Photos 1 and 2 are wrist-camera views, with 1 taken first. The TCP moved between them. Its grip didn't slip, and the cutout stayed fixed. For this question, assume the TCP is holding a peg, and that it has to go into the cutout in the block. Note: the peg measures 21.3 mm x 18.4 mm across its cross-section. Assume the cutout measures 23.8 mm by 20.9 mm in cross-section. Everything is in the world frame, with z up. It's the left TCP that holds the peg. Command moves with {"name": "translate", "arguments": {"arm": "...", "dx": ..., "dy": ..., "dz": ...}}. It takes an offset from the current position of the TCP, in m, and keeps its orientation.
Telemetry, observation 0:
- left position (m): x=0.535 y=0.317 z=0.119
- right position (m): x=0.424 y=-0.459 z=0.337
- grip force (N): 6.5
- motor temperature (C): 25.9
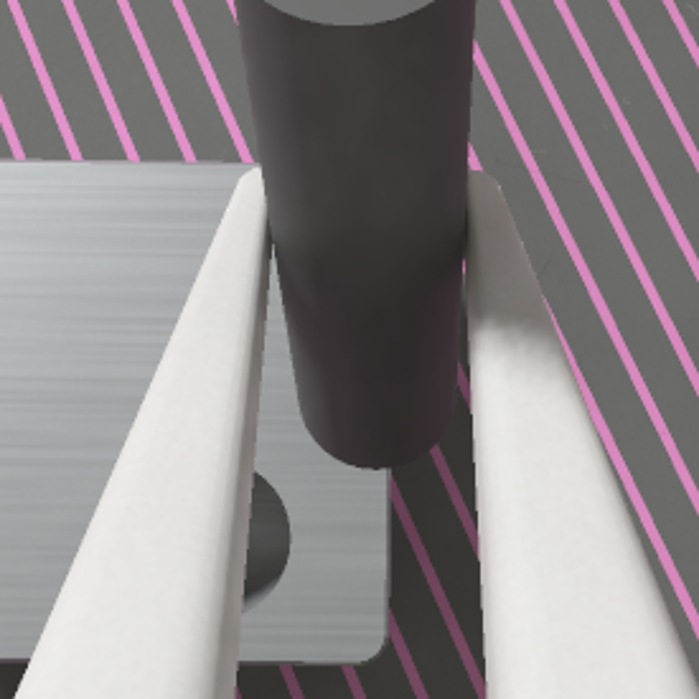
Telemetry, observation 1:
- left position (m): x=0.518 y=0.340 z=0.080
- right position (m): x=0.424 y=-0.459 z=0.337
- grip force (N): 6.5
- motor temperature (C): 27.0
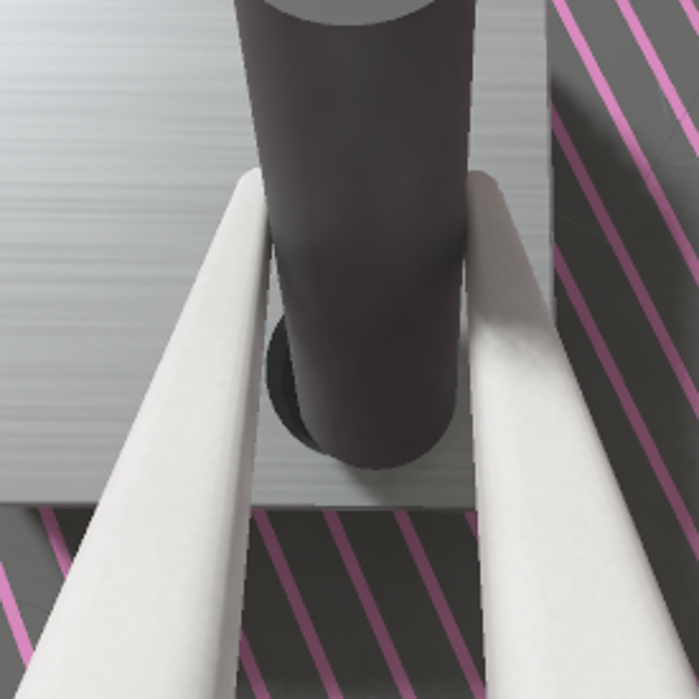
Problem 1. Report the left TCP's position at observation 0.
x=0.535 y=0.317 z=0.119
